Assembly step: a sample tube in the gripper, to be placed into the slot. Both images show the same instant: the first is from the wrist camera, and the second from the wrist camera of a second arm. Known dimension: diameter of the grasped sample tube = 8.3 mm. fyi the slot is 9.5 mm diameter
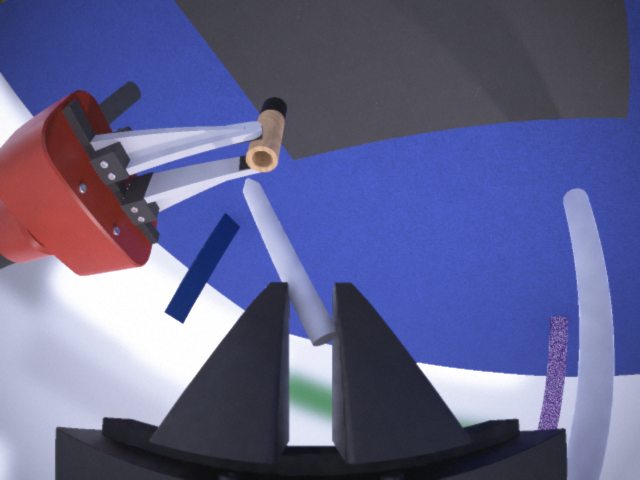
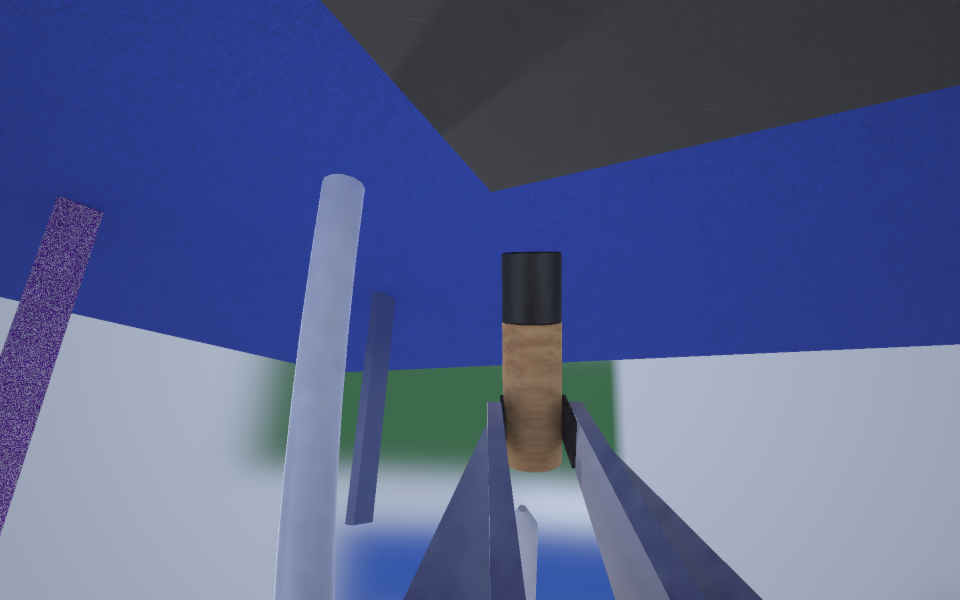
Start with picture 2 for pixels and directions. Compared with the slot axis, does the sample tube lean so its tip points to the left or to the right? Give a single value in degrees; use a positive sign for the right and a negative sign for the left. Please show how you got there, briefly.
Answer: Tip at [522, 508]
20 mm back along its center line: [521, 556]
If it were straight, that would be at [522, 583]
The difference has a component of 1.2 px to the left
At about 3.81 px/mm, that's 1.2 / 3.81 = 0.3 mm
Its rear end leans asin(0.3 / 20) = 1° that way, so its tip points to the right
So: 1

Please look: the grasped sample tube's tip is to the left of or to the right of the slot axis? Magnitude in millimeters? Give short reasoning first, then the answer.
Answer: Tip at [522, 508], slot at [532, 459]
Gap along the axis ≈ 10.1 mm
Pushed straight in, it lands at [522, 469]
Its miss has a component of 10.4 px to the left
Scale that way ≈ 3.92 px/mm
Offset = 10.4 / 3.92 = 2.7 mm
So: Left, 2.7 mm

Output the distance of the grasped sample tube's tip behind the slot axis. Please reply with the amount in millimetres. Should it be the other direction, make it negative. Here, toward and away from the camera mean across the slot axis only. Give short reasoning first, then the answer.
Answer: Picture 2: tip at [522, 508], slot at [532, 459]
Picture 1: tip at [247, 180], slot at [261, 159]
Let g be the gap along the axis, d the offset away from picture 2's camera, and s the offset to the right in picture 2
s ≈ -2.7 mm
In picture 2 it looks 11.7 mm out along the axis: 0.92 g - 0.39 d = 11.7
In picture 1 it looks -4.1 mm across the axis (right is positive): 0.89 d - 0.46 s = -4.1
Solving: g = 10.2 mm, d = -6.0 mm
So: -6.0

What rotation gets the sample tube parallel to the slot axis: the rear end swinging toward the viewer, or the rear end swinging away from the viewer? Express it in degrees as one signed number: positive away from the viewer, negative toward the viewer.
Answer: -25

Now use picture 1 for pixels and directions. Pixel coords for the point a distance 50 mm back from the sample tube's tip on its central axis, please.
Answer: [287, 263]

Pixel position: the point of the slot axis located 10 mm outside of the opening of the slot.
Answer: [258, 173]

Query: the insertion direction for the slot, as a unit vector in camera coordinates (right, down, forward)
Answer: [-0.01, -0.80, 0.60]

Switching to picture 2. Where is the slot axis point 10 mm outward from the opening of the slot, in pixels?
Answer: [532, 496]

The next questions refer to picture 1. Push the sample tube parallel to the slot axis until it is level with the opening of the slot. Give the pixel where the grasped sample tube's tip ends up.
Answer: [251, 166]
